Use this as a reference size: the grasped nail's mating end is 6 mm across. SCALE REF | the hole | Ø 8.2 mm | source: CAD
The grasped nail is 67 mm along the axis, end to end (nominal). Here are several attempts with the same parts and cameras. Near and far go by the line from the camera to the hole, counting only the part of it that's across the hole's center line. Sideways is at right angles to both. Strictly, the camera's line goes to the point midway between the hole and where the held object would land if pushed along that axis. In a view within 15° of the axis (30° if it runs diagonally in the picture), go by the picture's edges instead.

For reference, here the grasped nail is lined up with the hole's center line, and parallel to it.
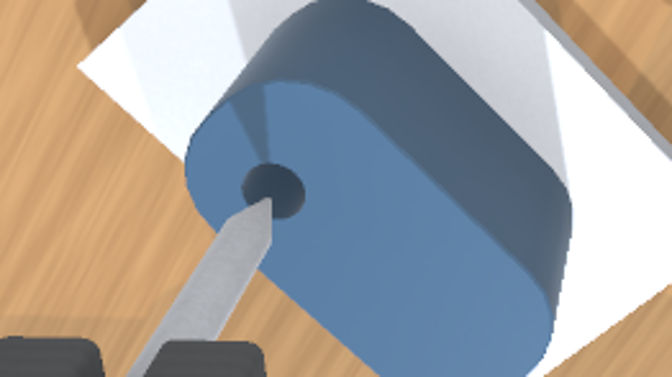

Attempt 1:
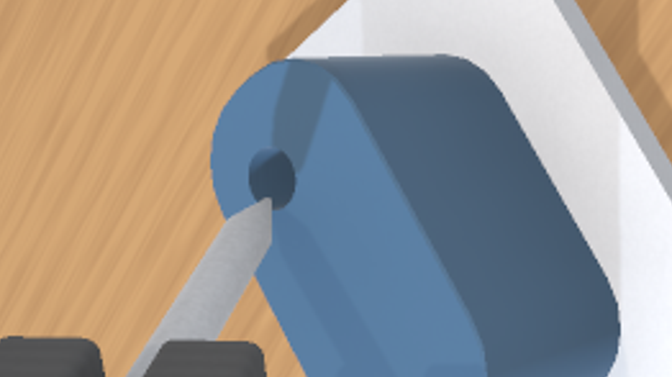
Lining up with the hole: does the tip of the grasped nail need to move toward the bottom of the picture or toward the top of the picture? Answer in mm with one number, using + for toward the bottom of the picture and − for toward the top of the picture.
-2.7
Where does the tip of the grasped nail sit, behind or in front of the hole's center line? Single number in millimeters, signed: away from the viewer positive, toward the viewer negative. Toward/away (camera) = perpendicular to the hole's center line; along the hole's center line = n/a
0.7
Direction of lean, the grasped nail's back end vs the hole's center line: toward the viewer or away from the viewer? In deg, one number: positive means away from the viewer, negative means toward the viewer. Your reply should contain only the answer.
-24.4
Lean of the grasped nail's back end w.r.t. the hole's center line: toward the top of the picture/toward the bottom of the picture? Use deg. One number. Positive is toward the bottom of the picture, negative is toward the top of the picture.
24.7
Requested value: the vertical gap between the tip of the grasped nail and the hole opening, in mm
0.4 mm

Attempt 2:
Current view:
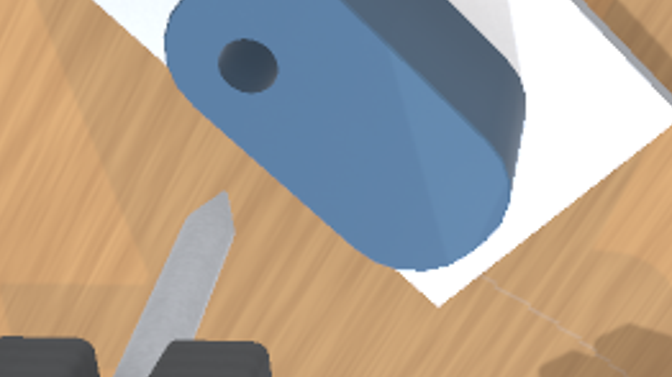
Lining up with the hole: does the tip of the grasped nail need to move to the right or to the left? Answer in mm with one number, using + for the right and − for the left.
-5.9
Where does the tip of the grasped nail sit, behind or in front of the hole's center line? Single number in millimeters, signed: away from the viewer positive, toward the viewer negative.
5.3
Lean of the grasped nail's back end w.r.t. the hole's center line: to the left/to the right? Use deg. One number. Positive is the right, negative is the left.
3.2
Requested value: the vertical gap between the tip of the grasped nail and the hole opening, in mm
23.5 mm

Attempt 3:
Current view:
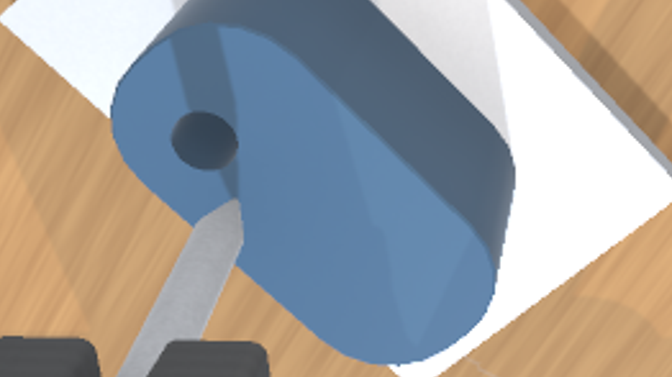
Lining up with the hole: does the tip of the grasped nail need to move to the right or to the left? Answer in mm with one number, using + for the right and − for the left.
-7.0
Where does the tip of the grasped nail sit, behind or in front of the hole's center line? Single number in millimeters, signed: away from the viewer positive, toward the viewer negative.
5.4
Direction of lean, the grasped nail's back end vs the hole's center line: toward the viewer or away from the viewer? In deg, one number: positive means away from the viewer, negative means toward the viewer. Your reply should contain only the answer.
-1.4
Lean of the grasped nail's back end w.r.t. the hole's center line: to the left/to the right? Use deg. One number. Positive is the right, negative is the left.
1.9
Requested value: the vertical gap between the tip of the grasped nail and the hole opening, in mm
0.2 mm

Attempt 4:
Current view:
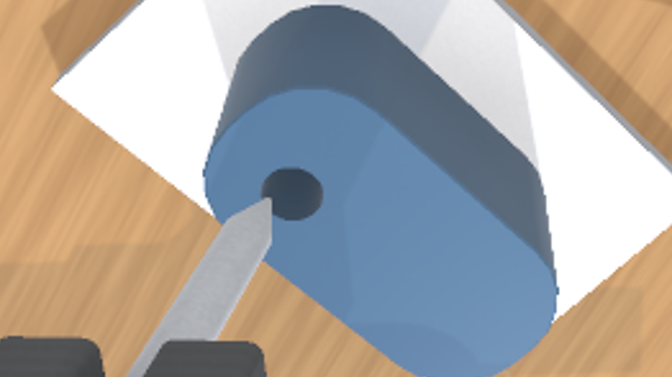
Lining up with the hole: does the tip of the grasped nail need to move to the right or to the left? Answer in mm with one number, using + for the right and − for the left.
2.8
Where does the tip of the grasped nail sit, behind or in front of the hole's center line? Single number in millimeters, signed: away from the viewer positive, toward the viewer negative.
-3.9
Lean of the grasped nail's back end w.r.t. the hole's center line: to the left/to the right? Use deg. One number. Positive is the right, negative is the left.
-9.7
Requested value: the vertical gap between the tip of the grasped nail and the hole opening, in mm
10.1 mm

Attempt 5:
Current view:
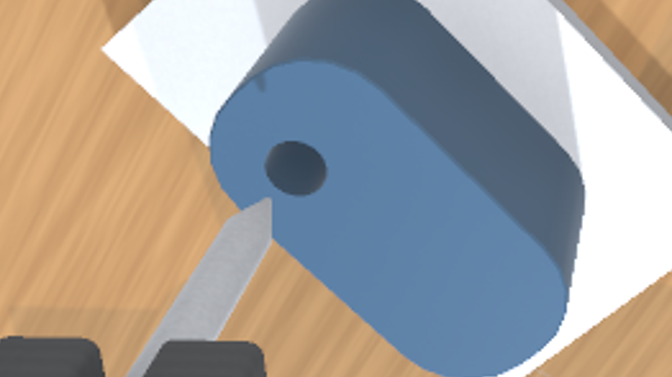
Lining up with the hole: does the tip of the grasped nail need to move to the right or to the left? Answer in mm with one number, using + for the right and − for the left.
0.9
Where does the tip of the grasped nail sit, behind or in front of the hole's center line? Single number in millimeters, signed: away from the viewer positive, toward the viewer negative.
1.2
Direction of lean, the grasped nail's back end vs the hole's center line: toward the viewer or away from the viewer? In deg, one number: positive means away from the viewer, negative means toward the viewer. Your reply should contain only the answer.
0.0
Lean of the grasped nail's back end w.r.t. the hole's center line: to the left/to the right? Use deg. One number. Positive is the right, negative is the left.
0.0
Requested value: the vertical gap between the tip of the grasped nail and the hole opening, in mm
8.1 mm

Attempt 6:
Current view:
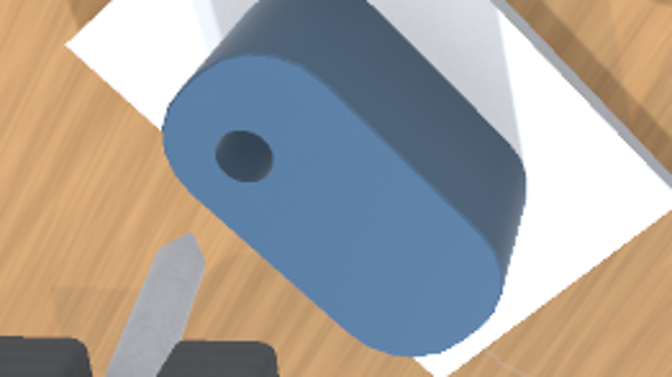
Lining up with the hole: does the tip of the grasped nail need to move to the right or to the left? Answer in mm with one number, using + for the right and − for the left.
0.0
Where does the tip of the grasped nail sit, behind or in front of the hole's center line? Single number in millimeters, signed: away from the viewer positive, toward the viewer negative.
1.6
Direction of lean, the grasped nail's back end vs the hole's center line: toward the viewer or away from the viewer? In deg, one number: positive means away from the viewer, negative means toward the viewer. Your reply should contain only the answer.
-11.7
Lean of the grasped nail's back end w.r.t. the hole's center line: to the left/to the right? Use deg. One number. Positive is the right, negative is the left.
5.4
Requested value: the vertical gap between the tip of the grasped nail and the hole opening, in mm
20.4 mm

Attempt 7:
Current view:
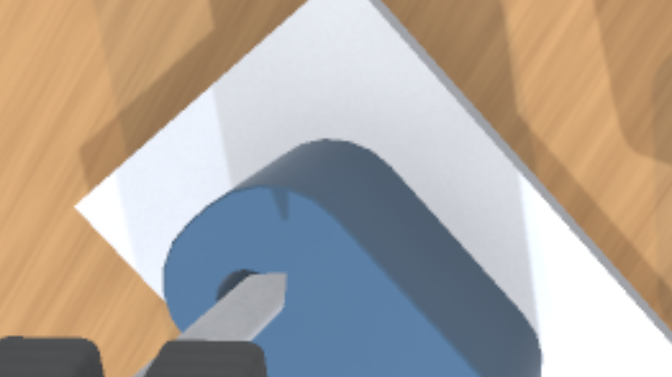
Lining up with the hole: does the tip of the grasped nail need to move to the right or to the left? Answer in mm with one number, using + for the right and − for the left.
-6.6
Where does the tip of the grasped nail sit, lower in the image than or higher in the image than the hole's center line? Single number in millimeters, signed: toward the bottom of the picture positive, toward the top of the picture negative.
-4.6
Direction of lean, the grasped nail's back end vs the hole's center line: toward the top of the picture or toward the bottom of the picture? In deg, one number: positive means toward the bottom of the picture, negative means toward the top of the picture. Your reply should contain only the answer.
0.0
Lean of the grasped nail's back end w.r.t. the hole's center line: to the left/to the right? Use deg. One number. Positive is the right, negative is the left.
0.0
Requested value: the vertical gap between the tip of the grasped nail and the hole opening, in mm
4.5 mm
